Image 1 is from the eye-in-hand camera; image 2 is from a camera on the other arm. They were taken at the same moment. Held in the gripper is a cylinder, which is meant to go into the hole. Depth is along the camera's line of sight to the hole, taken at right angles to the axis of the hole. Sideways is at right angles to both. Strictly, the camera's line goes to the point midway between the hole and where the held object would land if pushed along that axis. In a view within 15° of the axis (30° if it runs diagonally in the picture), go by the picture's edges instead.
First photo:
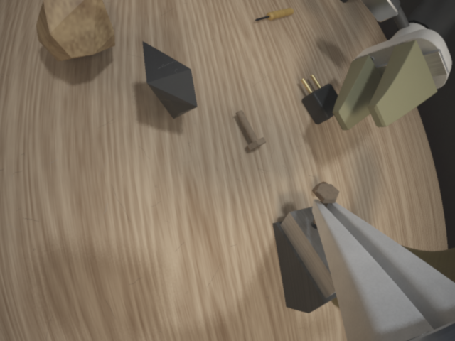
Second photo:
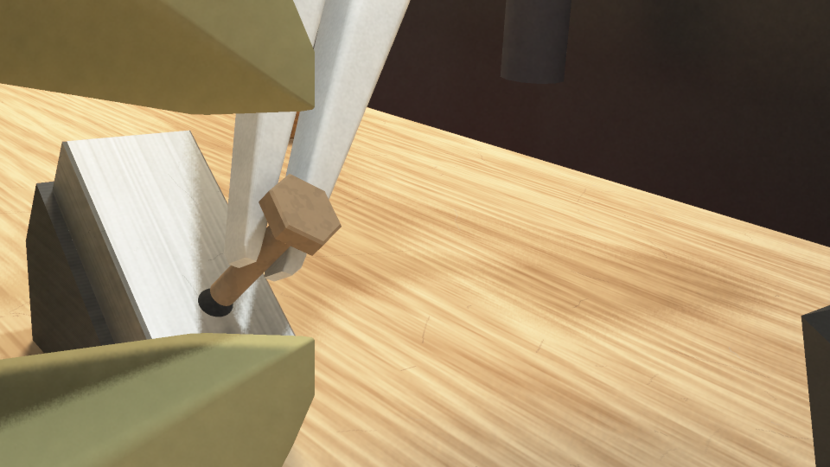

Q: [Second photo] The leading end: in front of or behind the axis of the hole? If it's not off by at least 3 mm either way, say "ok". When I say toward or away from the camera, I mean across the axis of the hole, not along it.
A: ok

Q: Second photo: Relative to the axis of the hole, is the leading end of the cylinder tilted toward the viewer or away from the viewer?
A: Toward

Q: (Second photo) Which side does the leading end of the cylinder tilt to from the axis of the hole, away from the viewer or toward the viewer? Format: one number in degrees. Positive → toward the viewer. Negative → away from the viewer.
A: 4

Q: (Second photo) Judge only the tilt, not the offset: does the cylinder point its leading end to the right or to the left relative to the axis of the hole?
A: Left

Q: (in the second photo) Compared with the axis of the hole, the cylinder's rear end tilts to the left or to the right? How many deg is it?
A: Right, 16°
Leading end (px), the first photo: (316, 221)
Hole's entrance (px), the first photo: (314, 224)
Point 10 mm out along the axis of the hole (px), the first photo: (322, 216)
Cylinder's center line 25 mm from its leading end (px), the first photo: (326, 196)
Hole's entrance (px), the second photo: (215, 302)
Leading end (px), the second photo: (222, 294)
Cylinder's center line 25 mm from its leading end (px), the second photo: (292, 222)
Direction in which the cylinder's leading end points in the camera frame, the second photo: [-0.62, 0.55, 0.56]
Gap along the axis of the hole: 3 mm
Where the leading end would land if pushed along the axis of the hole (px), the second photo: (218, 303)
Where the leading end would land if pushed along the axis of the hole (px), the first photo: (314, 224)

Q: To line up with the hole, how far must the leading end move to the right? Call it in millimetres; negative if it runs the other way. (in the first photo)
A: 1

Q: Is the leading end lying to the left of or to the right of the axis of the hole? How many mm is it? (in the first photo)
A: Left, 1 mm
